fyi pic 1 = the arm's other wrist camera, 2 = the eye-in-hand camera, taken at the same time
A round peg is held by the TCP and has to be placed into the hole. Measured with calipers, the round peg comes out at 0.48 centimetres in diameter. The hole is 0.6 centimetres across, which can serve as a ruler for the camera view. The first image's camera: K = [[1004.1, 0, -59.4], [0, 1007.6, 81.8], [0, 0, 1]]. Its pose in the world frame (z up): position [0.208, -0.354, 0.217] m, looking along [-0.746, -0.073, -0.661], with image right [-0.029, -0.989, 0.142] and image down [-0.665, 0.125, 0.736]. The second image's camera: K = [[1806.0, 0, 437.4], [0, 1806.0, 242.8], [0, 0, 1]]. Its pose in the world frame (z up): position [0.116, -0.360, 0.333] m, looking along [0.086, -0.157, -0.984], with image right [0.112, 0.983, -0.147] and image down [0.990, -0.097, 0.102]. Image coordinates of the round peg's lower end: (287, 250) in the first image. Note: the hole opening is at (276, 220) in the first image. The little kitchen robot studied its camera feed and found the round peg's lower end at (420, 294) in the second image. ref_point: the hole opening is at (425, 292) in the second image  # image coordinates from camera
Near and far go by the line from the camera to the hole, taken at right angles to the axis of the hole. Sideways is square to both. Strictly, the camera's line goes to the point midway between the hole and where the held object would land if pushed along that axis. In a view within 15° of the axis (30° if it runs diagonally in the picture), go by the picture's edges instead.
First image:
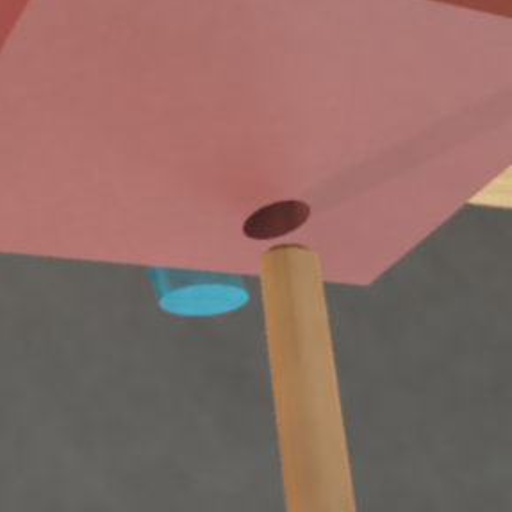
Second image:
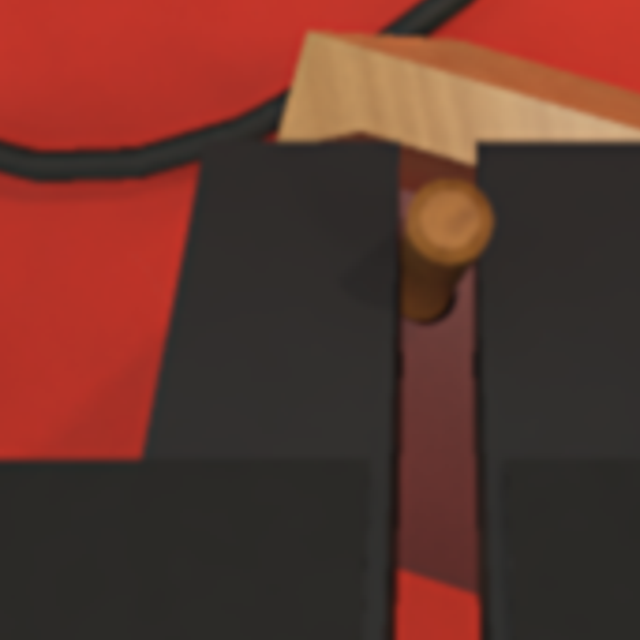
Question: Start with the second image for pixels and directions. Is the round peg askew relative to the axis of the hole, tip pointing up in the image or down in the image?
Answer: down
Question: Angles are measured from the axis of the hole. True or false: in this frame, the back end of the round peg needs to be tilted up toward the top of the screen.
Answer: False
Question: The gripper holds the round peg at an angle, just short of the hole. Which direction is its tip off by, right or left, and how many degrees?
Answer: Left, 10 degrees
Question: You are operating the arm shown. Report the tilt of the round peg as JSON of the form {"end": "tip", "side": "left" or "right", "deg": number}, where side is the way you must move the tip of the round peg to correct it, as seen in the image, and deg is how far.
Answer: {"end": "tip", "side": "right", "deg": 10}
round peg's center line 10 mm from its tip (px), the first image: (302, 368)
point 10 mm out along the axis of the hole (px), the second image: (407, 307)
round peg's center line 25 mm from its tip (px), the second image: (429, 270)
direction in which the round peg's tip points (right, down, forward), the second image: [-0.04, 0.10, 0.99]
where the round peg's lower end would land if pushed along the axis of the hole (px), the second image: (425, 290)
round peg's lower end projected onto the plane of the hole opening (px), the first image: (274, 221)
